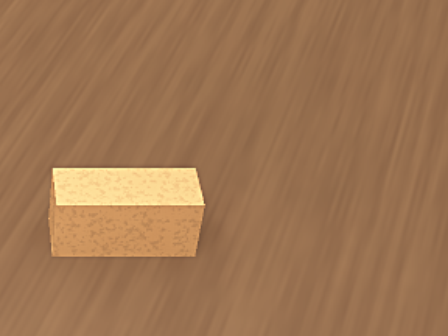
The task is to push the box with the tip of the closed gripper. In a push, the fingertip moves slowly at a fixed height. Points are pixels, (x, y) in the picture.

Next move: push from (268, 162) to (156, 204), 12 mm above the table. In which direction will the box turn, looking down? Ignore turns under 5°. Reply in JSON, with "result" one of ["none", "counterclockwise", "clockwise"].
{"result": "clockwise"}
